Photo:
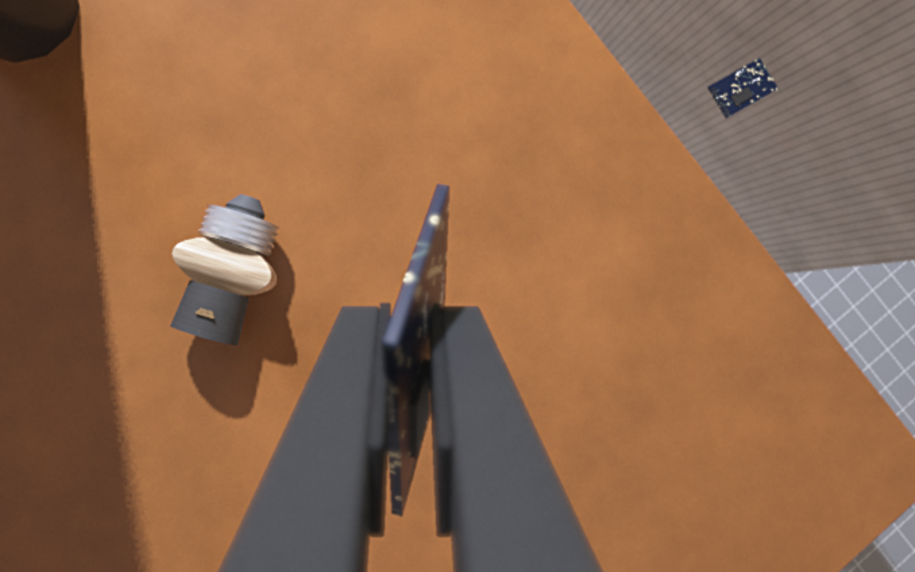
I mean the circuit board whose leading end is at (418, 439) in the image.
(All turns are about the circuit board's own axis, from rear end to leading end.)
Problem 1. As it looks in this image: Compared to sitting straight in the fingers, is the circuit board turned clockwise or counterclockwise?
Clockwise
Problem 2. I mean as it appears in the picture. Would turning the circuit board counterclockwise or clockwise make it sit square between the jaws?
Counterclockwise
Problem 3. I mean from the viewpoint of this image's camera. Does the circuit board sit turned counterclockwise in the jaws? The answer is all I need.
No
